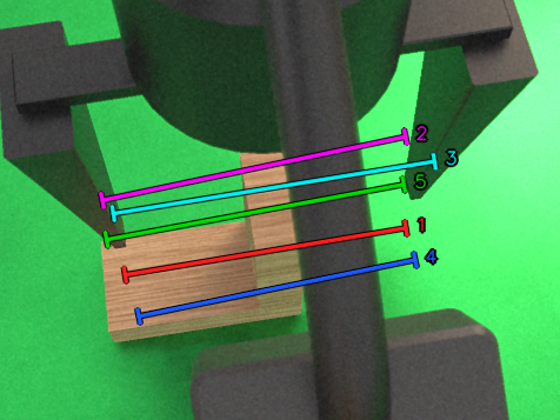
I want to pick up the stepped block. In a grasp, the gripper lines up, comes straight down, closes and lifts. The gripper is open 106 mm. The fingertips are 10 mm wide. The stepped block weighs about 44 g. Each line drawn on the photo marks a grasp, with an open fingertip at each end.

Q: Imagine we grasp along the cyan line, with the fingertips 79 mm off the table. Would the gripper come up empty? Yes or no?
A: Yes
